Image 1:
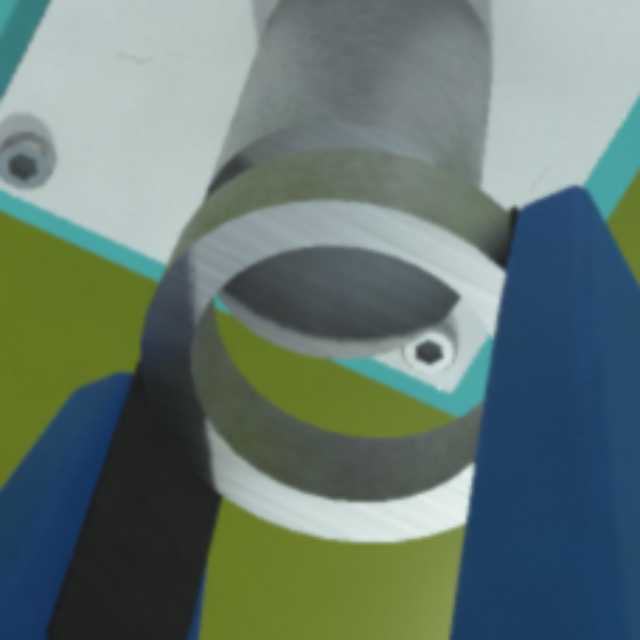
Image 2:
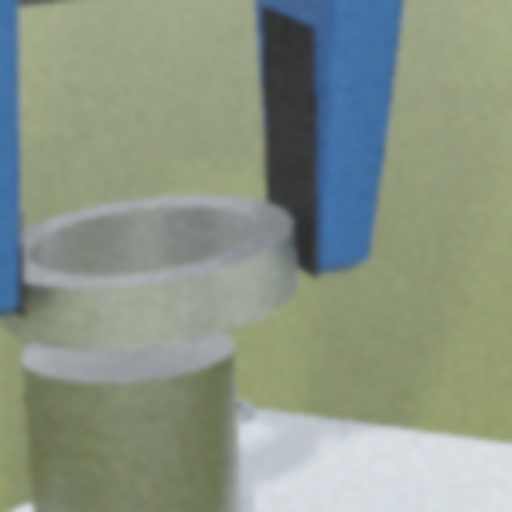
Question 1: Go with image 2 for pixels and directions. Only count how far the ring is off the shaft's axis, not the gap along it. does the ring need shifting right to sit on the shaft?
no
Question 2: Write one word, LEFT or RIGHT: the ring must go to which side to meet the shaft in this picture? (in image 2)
LEFT
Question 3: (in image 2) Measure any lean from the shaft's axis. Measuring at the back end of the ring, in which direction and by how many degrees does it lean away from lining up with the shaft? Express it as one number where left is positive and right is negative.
+4°
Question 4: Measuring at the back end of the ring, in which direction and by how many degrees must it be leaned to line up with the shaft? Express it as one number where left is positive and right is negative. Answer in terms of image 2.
-4°
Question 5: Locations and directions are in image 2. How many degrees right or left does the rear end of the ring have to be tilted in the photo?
4° right.
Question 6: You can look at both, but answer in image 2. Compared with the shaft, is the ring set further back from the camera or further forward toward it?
Further forward
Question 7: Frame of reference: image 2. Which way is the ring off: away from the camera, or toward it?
toward
